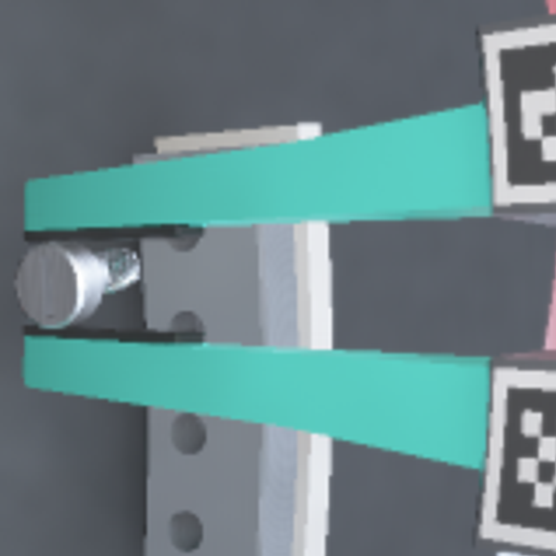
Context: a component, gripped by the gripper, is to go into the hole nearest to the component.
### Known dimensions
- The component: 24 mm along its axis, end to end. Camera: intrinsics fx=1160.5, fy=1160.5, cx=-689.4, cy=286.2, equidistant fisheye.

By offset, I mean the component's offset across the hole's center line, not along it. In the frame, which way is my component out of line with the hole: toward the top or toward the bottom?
bottom
